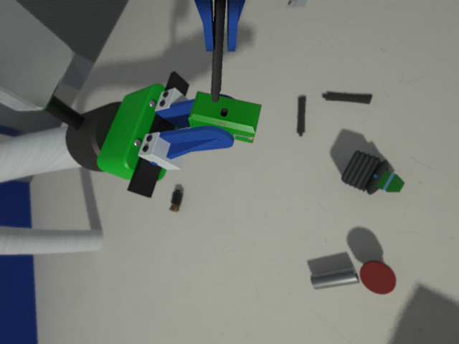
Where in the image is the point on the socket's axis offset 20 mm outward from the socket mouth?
(224, 89)
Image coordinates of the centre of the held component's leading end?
(215, 100)
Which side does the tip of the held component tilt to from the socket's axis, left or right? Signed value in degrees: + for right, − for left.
-5
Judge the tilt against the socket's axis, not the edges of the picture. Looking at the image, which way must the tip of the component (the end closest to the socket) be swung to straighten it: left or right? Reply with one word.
right
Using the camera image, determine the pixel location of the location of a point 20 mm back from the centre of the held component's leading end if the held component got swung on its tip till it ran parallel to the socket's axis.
(213, 74)
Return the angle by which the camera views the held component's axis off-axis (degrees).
62 deg
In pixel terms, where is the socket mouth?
(224, 112)
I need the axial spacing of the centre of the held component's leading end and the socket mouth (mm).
8 mm
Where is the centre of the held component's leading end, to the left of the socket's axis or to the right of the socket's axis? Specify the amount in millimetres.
Left, 4 mm
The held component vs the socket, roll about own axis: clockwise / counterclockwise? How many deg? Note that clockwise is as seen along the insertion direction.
Unclear from this view: somewhere between 16 deg clockwise and 14 deg counterclockwise. I'd look again from closer, or from another side.
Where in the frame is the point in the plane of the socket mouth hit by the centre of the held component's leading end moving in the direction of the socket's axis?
(216, 109)
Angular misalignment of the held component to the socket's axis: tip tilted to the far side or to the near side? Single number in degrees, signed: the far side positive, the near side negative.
-27
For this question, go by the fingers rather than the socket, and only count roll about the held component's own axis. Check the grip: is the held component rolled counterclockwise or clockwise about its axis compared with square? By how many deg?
Unclear from this view: somewhere between 31 deg clockwise and 1 deg clockwise. A closer look or another angle would help.
